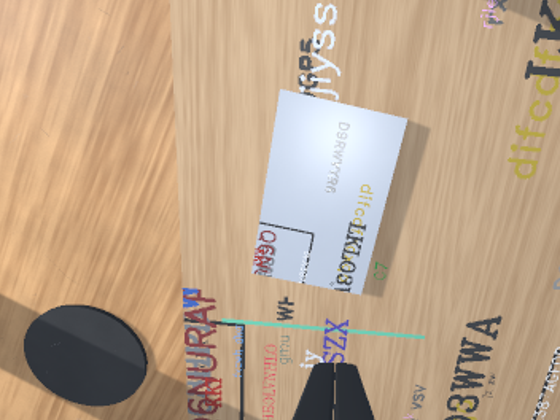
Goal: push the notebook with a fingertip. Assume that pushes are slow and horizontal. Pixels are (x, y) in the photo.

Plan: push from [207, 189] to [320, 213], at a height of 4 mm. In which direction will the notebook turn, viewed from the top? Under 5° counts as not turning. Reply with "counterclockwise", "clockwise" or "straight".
counterclockwise
